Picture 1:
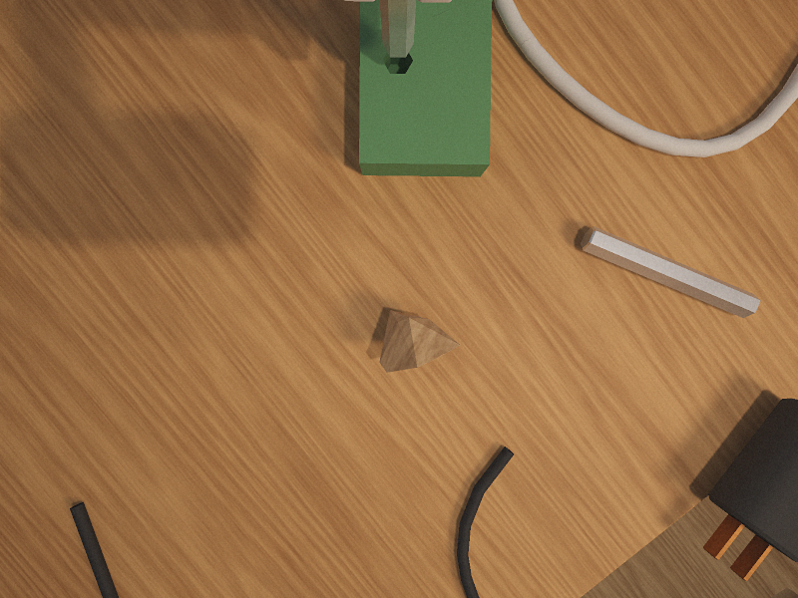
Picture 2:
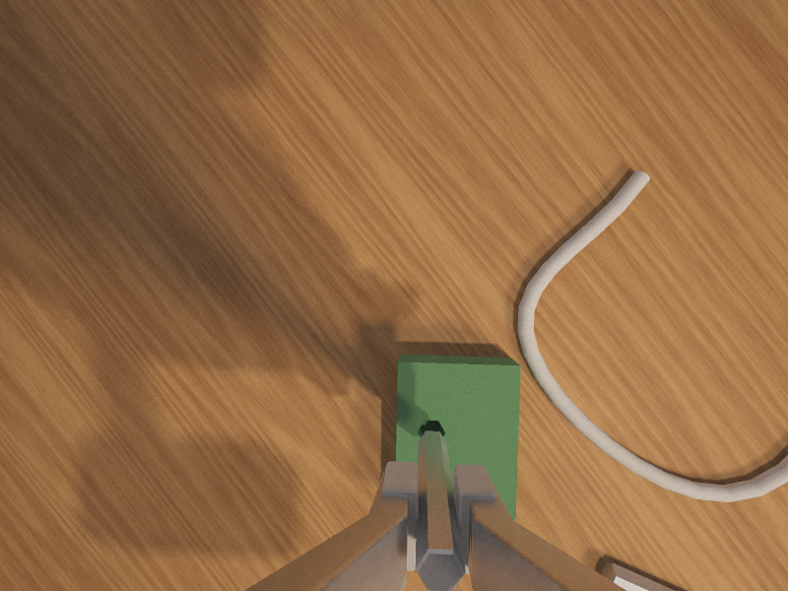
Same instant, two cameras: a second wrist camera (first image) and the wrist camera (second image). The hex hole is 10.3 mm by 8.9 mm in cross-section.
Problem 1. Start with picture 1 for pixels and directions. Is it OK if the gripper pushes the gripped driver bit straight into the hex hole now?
Yes. It's lined up and straight, so push it straight in.
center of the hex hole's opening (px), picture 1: (397, 60)
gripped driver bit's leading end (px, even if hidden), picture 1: (398, 44)
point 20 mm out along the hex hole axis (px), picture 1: (398, 24)
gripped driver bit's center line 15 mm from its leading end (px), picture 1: (397, 15)
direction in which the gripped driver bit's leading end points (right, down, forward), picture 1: [0.00, -0.03, 1.00]
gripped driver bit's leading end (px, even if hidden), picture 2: (432, 442)
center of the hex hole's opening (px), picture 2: (431, 432)
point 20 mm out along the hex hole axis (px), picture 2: (433, 454)
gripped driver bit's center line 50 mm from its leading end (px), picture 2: (437, 525)
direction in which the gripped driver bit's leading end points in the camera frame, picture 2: [0.06, -0.04, 1.00]
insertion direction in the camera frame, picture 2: [0.05, -0.04, 1.00]
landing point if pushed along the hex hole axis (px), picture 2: (431, 432)
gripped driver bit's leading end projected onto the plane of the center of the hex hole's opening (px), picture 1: (397, 60)
